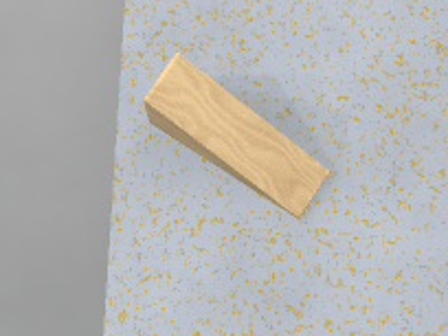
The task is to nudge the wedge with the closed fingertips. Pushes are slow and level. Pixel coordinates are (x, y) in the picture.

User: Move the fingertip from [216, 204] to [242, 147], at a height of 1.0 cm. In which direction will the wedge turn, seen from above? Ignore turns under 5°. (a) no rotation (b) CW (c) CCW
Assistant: c

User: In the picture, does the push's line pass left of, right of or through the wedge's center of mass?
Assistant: Right of it

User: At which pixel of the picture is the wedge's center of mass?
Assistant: [217, 126]

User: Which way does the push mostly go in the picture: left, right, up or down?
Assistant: up
